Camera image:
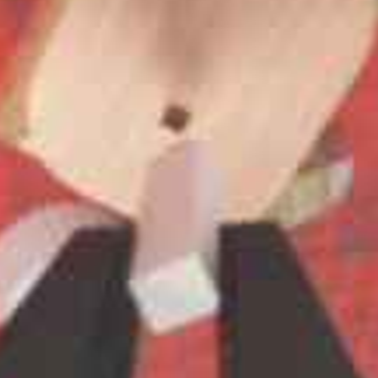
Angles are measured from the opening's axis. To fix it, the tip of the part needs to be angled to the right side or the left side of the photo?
It needs to be angled to the left side.
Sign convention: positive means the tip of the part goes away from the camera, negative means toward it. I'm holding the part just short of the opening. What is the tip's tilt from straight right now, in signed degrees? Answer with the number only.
4.7
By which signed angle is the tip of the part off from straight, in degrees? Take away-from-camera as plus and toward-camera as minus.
+4.7°
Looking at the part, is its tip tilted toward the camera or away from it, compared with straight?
away
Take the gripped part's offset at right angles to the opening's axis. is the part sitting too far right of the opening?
yes
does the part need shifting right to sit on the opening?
no
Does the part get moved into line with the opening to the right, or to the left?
left
